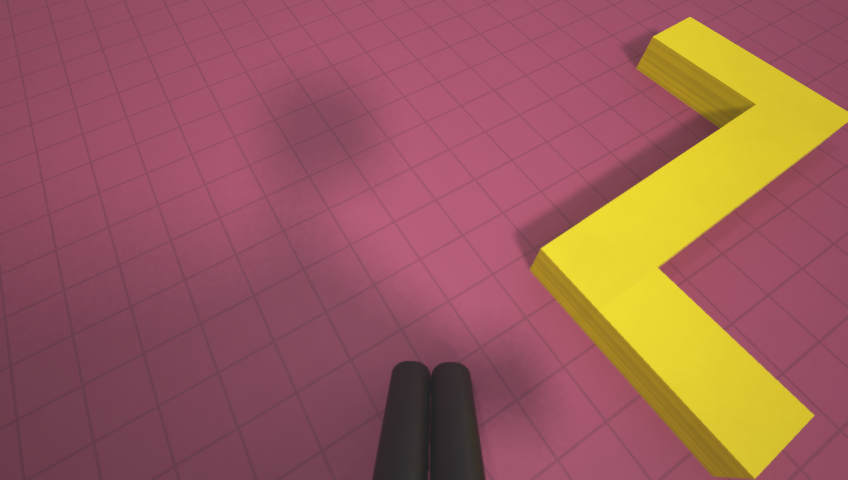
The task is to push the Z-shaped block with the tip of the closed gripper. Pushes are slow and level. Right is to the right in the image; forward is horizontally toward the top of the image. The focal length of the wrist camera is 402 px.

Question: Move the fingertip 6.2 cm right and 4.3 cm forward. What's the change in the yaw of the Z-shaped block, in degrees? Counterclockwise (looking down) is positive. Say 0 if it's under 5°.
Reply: 0
